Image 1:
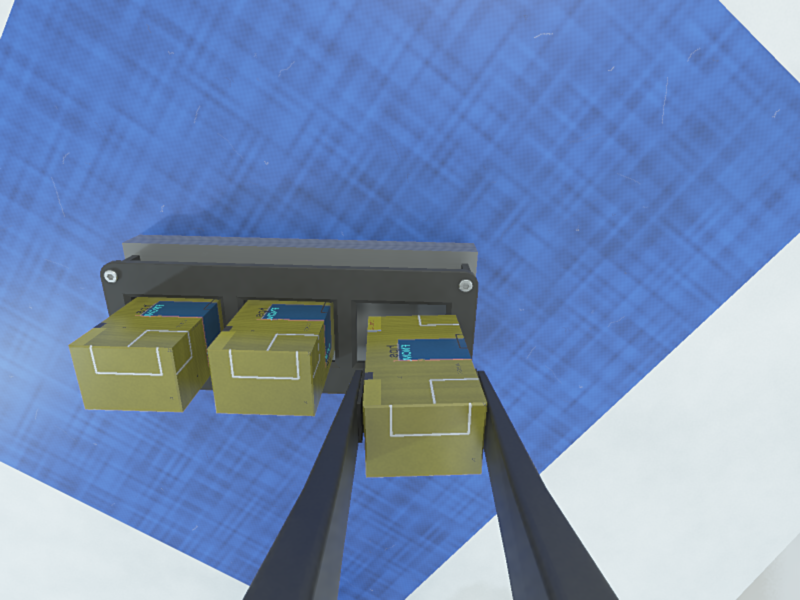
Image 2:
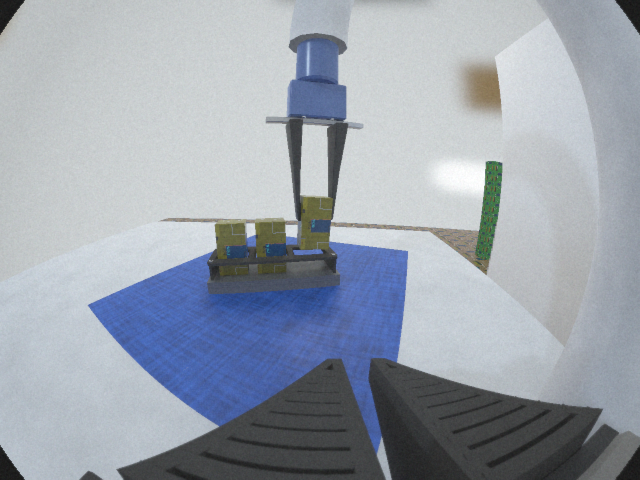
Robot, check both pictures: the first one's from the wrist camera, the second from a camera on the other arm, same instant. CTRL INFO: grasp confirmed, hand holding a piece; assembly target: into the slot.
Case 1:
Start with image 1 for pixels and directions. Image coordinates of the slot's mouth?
[400, 336]
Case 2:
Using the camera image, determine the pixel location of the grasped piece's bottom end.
[411, 343]
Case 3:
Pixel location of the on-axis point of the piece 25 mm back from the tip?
[415, 374]
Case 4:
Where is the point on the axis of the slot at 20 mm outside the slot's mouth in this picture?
[399, 359]
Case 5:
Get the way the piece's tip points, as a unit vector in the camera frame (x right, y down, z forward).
[-0.04, -0.37, 0.93]
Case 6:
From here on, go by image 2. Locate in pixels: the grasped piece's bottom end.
[312, 246]
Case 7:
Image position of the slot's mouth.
[308, 250]
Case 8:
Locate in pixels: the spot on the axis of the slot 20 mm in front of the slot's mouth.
[308, 234]
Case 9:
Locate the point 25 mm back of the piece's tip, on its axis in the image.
[313, 227]
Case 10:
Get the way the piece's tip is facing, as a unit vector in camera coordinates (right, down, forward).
[-0.07, 0.96, 0.25]
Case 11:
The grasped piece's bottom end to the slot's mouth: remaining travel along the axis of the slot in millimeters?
4.6 mm
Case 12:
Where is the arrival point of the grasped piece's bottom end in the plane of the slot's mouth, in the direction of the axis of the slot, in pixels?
[312, 250]
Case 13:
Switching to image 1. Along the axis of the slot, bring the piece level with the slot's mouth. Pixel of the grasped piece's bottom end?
[411, 338]
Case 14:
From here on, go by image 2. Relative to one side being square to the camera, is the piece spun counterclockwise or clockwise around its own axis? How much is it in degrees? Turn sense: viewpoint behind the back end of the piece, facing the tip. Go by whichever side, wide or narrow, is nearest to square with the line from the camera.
15° counterclockwise
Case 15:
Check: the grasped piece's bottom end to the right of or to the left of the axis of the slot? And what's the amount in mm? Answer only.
4.9 mm right
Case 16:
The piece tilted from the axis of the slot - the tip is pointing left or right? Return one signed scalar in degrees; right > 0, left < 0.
-3
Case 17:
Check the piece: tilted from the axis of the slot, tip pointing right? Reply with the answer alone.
no
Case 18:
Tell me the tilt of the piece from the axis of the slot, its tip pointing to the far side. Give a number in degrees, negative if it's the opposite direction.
-1
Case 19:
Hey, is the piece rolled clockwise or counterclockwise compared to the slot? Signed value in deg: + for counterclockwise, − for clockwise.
2
